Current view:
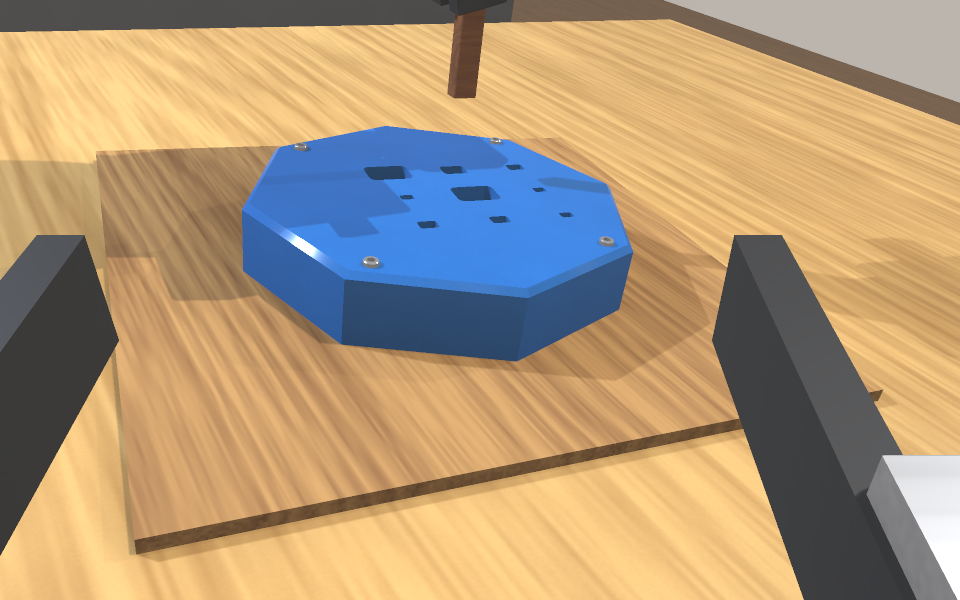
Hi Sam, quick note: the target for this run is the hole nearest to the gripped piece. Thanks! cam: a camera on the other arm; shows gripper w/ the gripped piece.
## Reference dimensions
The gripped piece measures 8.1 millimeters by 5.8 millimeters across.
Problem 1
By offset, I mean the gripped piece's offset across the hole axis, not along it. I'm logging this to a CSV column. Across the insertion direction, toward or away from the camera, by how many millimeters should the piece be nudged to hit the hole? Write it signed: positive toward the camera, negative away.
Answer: 1.7
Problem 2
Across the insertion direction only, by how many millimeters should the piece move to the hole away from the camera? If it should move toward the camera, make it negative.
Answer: -1.7 mm
